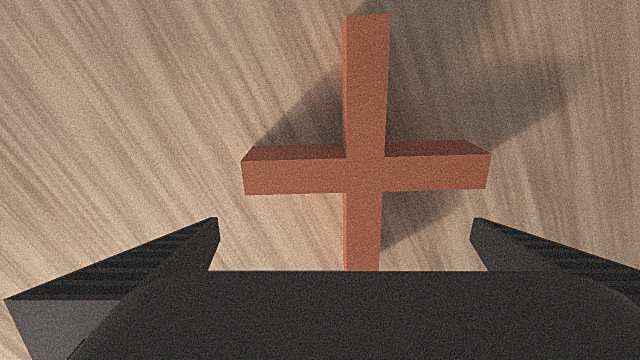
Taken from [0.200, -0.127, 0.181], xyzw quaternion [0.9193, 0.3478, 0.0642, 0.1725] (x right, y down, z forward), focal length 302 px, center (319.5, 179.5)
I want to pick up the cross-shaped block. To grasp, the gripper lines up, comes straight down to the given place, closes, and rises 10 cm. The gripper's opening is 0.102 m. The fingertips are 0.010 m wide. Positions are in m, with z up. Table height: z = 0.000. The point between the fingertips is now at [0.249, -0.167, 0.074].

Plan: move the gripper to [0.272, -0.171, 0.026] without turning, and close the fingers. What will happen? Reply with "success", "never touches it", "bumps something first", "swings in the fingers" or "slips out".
success
